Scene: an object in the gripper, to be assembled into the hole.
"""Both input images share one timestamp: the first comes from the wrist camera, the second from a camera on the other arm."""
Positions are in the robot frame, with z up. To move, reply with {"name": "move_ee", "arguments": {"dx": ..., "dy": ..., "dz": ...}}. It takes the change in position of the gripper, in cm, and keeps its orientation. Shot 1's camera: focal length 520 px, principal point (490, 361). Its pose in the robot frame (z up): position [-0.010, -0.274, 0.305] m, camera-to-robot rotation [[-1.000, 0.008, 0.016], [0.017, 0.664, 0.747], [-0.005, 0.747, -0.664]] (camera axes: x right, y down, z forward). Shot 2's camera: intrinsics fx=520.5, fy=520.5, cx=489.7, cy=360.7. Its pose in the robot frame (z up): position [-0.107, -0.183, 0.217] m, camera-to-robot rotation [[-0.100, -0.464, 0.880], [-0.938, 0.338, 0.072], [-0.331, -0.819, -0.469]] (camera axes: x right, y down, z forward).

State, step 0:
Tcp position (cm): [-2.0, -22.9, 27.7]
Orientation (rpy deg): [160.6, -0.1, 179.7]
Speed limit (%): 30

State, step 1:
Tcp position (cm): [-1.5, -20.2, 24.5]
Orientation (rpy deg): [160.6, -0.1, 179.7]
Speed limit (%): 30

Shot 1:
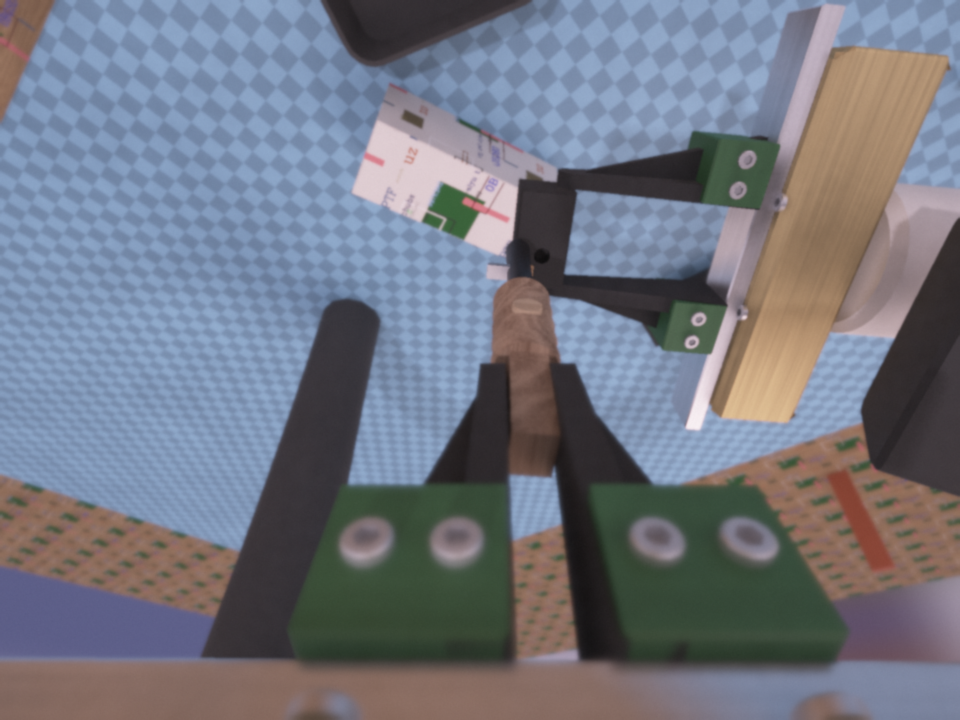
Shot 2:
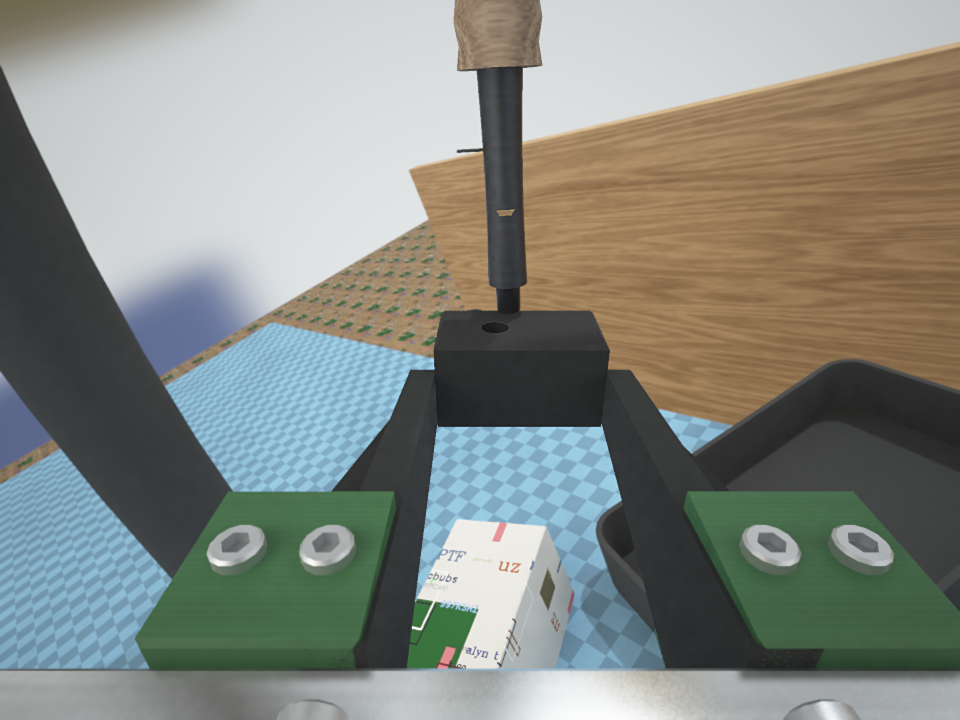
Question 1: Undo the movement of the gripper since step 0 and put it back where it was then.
{"name": "move_ee", "arguments": {"dx": -0.5, "dy": -2.7, "dz": 3.2}}
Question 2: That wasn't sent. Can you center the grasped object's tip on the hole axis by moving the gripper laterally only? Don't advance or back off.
{"name": "move_ee", "arguments": {"dx": -0.7, "dy": 0.3, "dz": 0.1}}
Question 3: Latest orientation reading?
[160.6, -0.1, 179.7]
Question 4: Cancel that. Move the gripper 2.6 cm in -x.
{"name": "move_ee", "arguments": {"dx": -2.6, "dy": 0.0, "dz": 0.0}}
